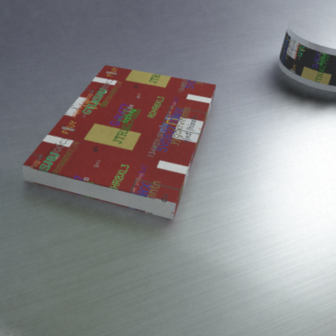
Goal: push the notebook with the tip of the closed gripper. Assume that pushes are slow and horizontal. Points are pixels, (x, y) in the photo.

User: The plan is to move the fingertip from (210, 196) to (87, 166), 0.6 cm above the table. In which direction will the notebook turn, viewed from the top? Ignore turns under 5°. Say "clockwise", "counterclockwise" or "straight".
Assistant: clockwise
